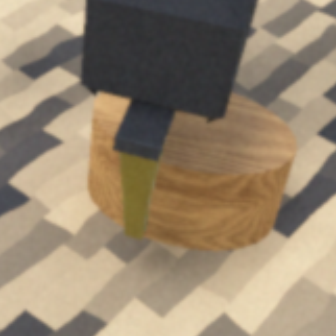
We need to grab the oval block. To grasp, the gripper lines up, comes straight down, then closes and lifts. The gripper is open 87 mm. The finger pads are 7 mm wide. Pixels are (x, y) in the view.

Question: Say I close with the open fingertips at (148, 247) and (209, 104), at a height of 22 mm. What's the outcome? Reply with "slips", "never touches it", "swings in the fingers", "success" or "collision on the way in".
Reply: success
